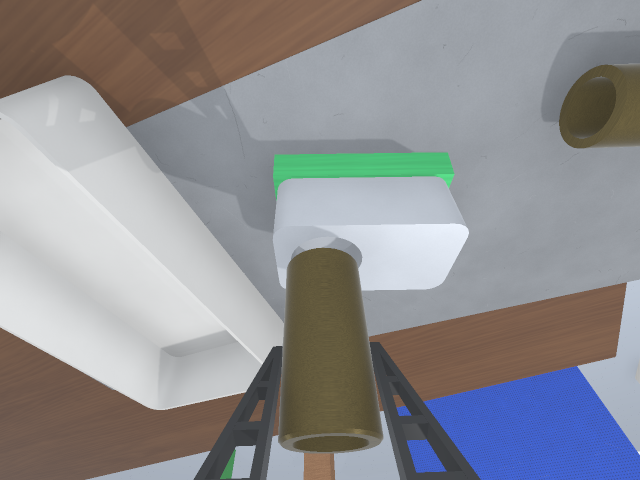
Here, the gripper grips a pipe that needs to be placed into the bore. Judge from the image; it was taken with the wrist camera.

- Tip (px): (322, 271)
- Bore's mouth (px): (326, 261)
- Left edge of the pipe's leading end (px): (286, 273)
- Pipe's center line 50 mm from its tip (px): (326, 364)
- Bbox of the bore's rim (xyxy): [291, 236, 362, 281]
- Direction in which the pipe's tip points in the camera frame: [-0.02, -0.74, 0.67]
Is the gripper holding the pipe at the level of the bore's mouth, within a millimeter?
No
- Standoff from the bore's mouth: 11.6 mm
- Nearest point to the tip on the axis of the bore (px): (327, 277)
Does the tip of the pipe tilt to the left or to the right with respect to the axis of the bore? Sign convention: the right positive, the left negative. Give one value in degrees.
0
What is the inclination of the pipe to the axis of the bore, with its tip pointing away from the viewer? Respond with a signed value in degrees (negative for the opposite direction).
1
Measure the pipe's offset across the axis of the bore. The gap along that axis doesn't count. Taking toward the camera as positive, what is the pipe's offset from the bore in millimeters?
5.5 mm
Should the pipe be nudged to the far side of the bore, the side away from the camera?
Yes
